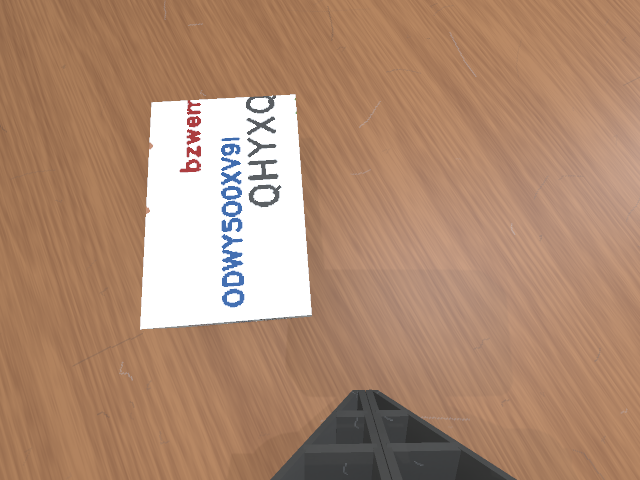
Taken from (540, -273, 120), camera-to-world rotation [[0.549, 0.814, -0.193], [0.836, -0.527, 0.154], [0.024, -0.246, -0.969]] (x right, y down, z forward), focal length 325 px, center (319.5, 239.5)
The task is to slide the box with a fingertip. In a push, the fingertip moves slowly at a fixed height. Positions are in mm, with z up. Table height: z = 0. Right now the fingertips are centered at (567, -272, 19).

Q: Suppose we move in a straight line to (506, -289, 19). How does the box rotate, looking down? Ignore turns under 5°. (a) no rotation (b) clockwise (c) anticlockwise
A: b
